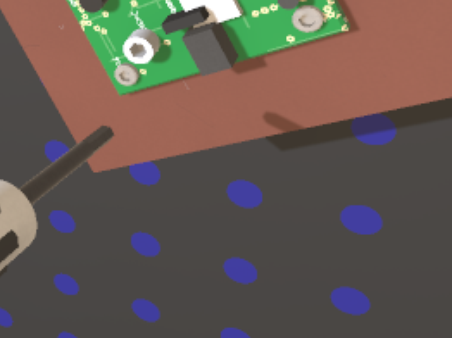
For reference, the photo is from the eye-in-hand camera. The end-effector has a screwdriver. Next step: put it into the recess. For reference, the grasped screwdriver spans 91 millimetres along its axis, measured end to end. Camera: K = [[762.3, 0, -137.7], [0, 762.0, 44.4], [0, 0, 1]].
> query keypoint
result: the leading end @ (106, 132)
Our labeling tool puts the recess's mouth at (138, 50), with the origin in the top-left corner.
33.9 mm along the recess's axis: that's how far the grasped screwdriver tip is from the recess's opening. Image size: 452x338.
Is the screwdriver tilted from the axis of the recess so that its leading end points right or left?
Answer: Right
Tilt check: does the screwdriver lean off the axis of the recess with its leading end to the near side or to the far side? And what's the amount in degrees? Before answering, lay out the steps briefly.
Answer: Leading end at (106, 132)
30 mm back along its center line: (35, 189)
If it were straight, that would be at (45, 217)
The difference has a component of 14.2 px to the near side
At about 4.05 px/mm, that's 14.2 / 4.05 = 3.5 mm
Its back end leans asin(3.5 / 30) = 7° that way, so its leading end points to the far side
=> Far side, 7°
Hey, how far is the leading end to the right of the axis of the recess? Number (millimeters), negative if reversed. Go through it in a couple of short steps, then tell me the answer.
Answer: Leading end at (106, 132), recess at (138, 50)
Gap along the axis ≈ 33.9 mm
Pushed straight in, it lands at (157, 60)
Its miss has a component of 22.0 px right
Scale that way ≈ 4.44 px/mm
Offset = 22.0 / 4.44 = 5.0 mm
=> +5.0
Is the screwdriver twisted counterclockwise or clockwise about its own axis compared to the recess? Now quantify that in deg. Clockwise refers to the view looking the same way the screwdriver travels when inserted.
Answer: Can't tell exactly from this view: probably between 22° clockwise and 10° counterclockwise. I'd look again from closer, or from another side.
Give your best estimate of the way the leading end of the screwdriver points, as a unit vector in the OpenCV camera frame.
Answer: [0.65, -0.25, 0.72]
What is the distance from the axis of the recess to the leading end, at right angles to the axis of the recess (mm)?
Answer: 5.0 mm
